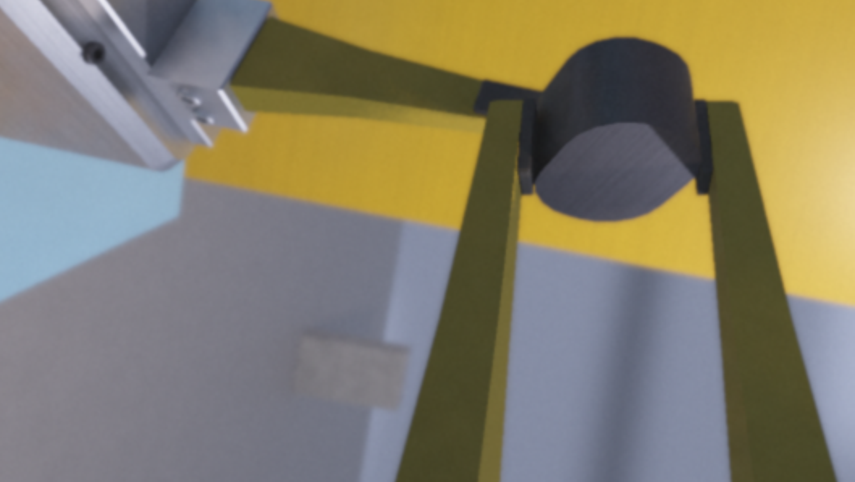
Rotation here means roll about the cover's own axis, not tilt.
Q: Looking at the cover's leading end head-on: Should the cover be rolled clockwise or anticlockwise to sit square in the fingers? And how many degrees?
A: 30.3° clockwise

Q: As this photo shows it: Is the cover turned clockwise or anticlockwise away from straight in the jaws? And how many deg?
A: 30.3° clockwise
